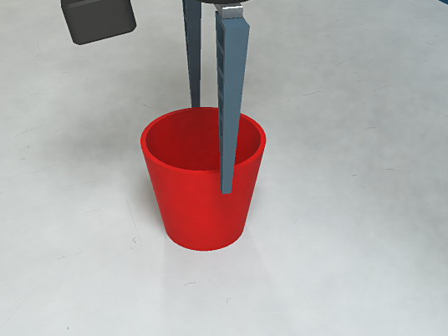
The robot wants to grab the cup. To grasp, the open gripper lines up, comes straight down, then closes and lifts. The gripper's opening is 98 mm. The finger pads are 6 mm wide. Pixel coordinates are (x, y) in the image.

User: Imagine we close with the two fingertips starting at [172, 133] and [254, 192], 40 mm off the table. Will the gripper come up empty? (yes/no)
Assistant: yes
